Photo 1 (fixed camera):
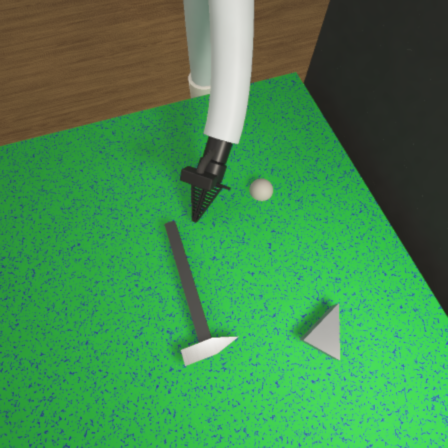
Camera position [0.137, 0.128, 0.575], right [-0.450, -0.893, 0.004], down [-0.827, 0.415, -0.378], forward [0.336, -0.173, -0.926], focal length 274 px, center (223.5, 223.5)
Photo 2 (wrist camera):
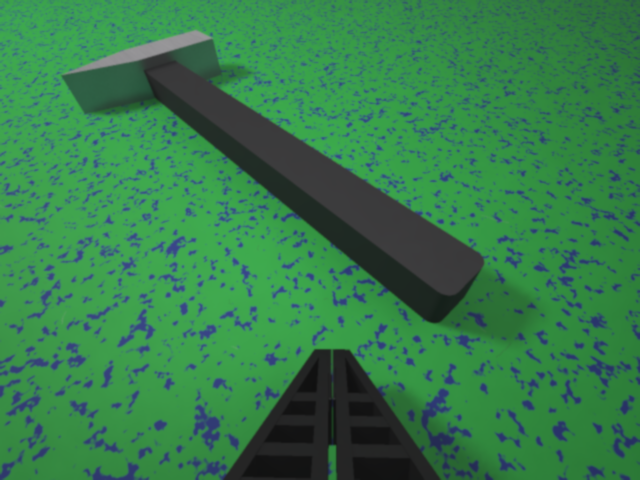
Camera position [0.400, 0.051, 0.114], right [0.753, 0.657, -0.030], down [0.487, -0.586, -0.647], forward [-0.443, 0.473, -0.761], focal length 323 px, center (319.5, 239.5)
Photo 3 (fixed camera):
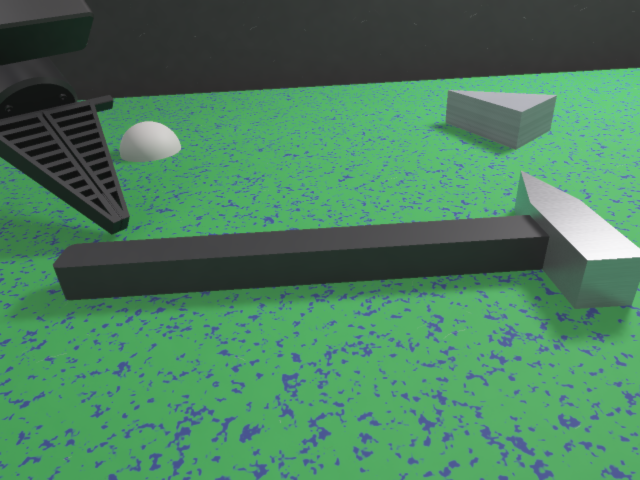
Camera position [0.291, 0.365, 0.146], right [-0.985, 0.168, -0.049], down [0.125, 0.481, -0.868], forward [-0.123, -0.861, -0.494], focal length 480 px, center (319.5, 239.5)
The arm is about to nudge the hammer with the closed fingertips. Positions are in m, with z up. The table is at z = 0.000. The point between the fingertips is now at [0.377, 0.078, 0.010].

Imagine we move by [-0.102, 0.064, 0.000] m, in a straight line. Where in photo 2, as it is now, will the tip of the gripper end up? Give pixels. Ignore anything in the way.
[263, 156]

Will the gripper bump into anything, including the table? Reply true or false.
true

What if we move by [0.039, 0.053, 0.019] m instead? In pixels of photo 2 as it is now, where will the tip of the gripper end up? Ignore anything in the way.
[548, 295]

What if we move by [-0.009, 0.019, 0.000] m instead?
[347, 311]

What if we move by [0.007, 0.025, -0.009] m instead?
[389, 335]

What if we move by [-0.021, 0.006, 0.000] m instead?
[297, 315]
